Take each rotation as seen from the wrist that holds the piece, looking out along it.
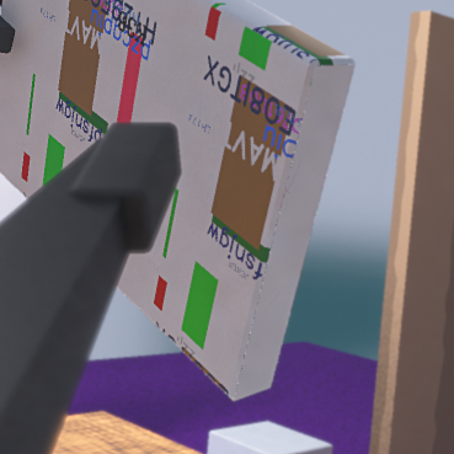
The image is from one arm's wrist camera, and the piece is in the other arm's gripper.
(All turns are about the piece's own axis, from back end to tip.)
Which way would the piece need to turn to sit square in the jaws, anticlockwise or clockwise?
Anticlockwise
